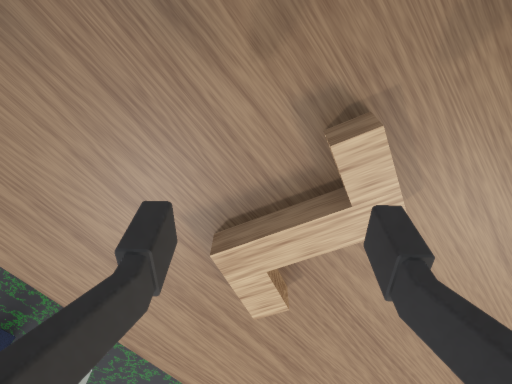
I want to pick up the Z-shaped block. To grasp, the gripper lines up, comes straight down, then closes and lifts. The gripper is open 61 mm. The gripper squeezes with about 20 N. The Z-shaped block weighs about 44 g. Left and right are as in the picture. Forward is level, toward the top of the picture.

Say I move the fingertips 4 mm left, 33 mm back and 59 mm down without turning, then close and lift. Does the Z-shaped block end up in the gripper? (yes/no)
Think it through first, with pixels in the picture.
Open fingertips: (201, 206) and (317, 208)
Their height above the table: 8 mm
Way in: a finger hits the Z-shaped block at (321, 234).
Answer: no

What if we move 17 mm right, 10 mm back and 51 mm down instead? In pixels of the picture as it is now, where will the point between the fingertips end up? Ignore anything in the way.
(305, 176)

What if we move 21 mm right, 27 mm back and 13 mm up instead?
(335, 316)

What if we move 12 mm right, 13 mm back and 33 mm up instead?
(321, 346)

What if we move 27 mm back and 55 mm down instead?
(267, 201)

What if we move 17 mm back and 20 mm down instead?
(268, 227)

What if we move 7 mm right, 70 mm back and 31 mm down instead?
(280, 298)
